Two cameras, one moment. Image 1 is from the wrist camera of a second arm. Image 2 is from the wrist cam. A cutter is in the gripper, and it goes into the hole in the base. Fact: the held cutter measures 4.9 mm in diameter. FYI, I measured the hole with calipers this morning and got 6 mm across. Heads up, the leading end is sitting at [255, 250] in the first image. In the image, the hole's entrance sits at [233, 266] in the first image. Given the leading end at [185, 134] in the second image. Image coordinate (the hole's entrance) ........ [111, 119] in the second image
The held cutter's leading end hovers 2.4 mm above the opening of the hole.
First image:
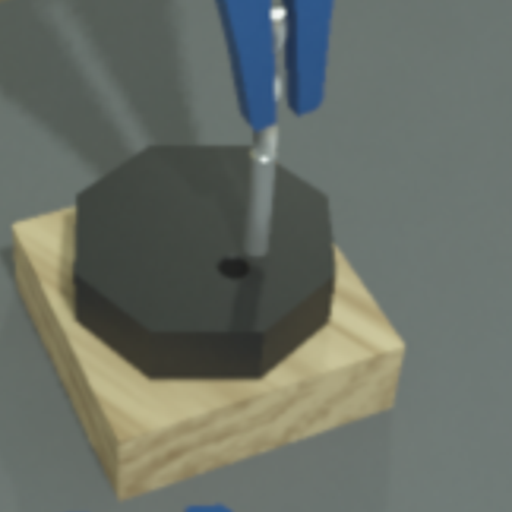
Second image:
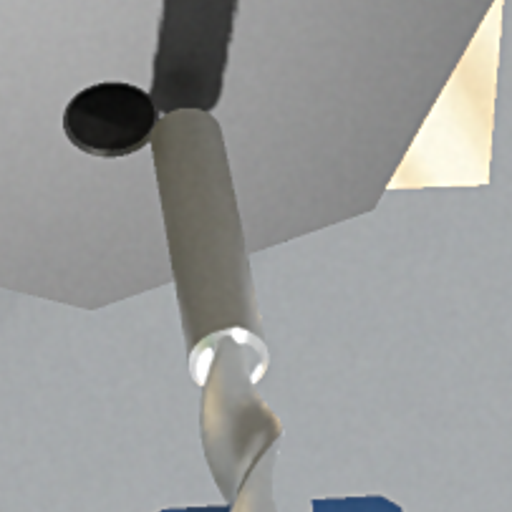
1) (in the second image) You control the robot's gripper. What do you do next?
Swing the cutter's tail end 2.7° left and 4.7° to the far side, pivoting on its leading end. Shift the cutter 4.9 mm left. Then push it straight in.
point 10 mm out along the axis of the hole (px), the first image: [236, 232]
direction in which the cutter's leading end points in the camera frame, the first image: [-0.01, 0.77, 0.64]
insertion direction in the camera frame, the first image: [0.00, 0.70, 0.71]
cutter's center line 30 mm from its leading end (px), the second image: [240, 423]
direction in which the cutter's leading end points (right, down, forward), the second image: [-0.13, -0.51, 0.85]
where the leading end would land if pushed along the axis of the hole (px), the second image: [183, 111]
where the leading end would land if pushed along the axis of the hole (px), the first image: [254, 258]
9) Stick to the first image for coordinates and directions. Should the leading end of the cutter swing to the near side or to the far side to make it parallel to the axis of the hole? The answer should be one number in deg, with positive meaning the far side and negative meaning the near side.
5.4
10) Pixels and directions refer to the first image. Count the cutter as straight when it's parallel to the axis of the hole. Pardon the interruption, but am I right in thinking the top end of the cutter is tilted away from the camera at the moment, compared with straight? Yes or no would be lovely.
Yes
